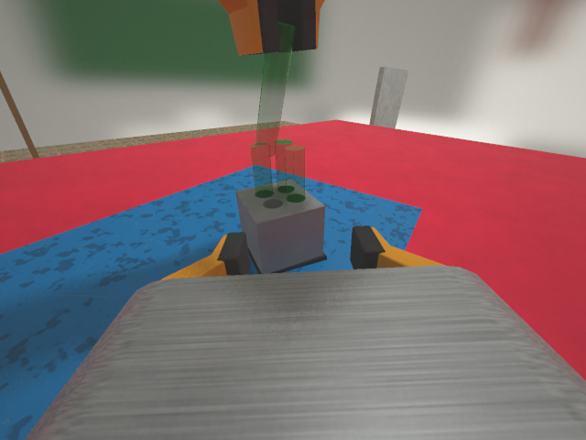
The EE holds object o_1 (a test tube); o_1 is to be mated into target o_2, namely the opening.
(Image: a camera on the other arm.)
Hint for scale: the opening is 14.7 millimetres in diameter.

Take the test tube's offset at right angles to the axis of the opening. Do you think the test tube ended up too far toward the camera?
No
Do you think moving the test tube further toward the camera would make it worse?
No
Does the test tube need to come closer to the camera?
Yes.
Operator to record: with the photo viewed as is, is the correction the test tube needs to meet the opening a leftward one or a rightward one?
Rightward
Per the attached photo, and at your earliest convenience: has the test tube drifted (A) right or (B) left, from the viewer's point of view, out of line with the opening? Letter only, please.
B
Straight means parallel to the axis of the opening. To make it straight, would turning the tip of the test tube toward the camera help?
Yes
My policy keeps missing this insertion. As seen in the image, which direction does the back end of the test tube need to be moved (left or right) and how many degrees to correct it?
Left, 12 degrees
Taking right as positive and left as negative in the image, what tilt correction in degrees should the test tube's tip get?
12°
